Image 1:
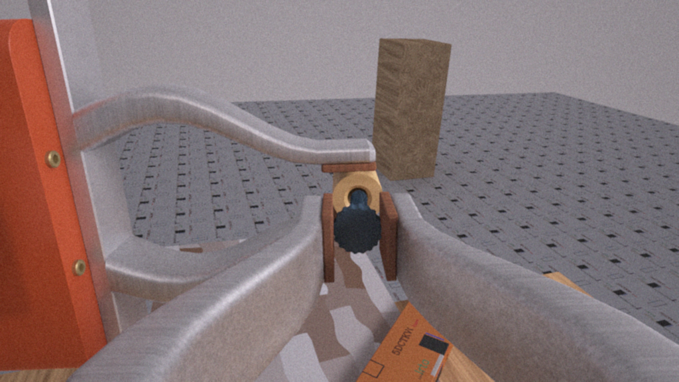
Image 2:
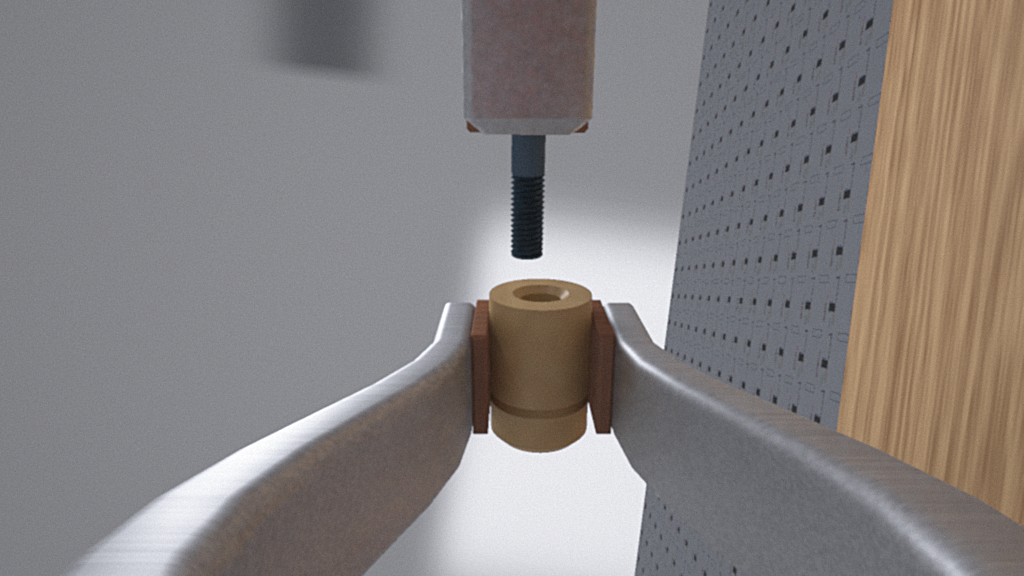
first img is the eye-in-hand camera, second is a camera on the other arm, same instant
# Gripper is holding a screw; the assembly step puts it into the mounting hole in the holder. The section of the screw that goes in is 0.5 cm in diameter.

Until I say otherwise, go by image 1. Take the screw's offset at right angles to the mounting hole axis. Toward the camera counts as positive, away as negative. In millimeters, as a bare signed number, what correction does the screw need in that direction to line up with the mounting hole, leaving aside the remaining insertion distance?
-2.1
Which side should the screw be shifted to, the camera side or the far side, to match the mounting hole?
The far side, 2.1 mm.
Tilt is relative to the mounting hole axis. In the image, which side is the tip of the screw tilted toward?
Right
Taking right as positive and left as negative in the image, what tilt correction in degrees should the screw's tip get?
-4.0°
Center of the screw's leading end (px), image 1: (358, 198)
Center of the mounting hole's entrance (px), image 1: (358, 198)
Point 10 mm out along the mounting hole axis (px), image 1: (359, 209)
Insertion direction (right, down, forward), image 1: [-0.01, -0.30, 0.95]
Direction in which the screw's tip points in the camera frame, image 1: [0.06, -0.31, 0.95]
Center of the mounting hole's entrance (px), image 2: (540, 293)
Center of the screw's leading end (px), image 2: (526, 255)
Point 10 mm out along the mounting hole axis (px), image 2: (541, 228)
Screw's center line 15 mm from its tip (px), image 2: (528, 154)
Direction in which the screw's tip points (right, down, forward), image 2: [-0.01, 0.93, 0.37]
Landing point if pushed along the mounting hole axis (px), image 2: (526, 293)
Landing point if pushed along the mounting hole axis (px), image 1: (357, 192)
